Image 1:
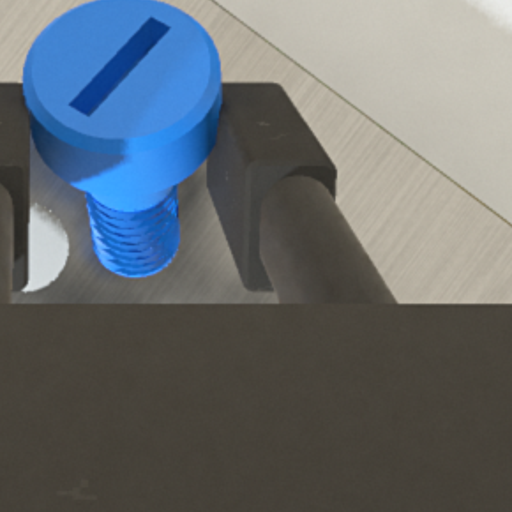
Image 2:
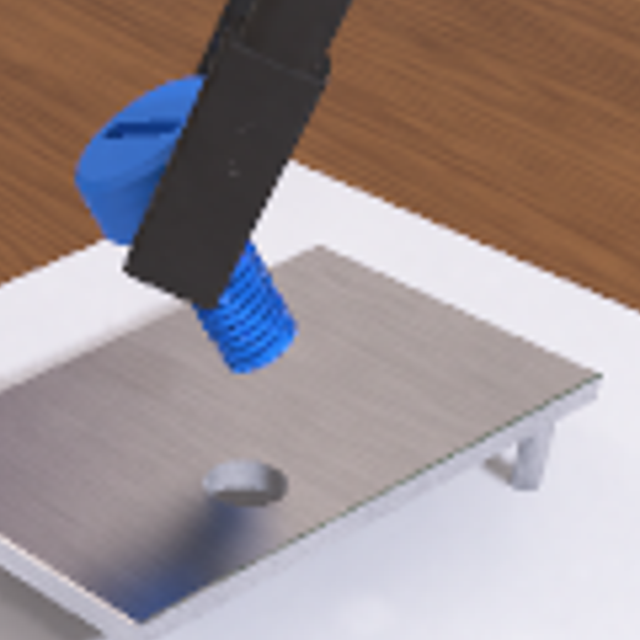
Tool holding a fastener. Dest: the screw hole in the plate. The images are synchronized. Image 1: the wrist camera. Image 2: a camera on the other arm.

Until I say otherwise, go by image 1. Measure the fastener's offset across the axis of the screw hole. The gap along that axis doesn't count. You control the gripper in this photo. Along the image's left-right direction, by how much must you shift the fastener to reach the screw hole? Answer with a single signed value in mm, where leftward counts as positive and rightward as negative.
+15 mm

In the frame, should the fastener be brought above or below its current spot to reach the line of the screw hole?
Below

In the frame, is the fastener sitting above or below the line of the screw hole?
Above

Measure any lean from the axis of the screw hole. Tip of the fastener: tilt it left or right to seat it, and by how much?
Left by 6°

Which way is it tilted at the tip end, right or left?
right

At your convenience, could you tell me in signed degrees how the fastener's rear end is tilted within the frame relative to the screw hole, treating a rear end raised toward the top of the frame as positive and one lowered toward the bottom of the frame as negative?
+32°

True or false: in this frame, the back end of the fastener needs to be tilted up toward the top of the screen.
False
